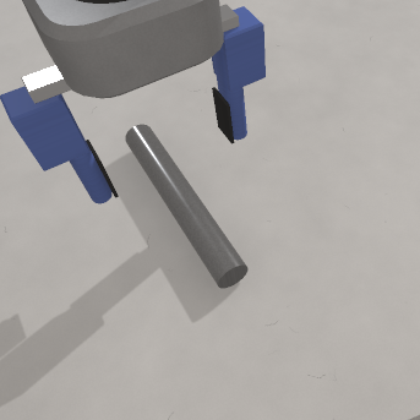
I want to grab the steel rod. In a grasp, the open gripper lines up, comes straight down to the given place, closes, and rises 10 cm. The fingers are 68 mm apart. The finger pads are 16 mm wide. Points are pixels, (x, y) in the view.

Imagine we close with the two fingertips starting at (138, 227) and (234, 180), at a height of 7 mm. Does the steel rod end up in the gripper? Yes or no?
Yes
